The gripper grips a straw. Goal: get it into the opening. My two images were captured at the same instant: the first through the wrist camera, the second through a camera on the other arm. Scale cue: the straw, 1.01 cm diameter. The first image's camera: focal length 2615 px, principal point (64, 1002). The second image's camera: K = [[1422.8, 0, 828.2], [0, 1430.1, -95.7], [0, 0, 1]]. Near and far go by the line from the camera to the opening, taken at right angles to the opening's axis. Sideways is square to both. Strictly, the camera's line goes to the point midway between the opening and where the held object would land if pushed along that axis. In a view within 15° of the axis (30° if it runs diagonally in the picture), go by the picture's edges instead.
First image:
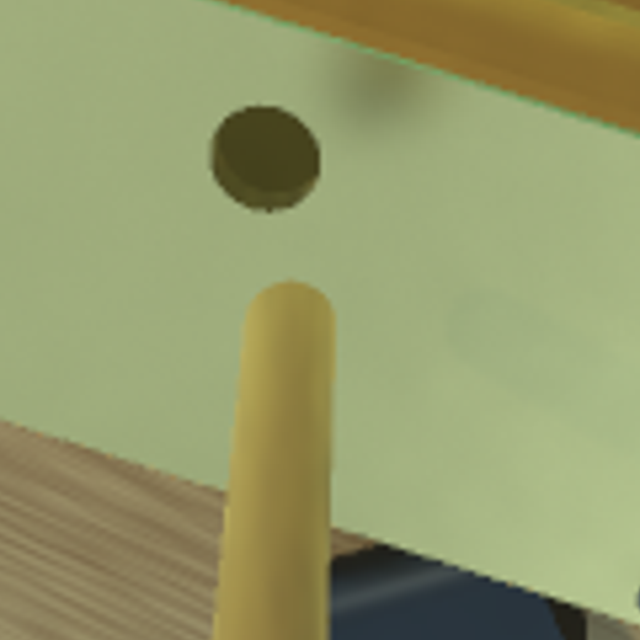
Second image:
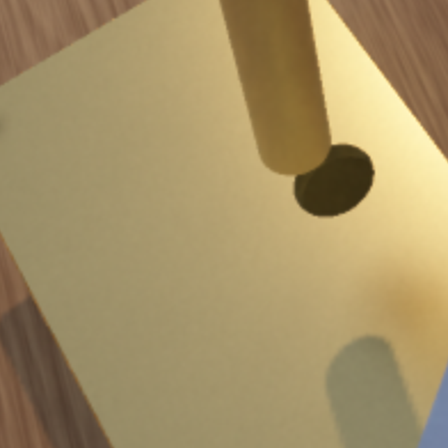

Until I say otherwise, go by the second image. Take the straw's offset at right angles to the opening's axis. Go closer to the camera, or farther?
Farther.
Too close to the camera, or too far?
Too close.
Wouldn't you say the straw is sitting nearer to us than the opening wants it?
Yes
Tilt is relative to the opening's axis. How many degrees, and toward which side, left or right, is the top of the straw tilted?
9.8 degrees, right
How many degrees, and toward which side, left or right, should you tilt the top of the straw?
9.8 degrees, left
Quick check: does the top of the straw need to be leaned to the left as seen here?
Yes.
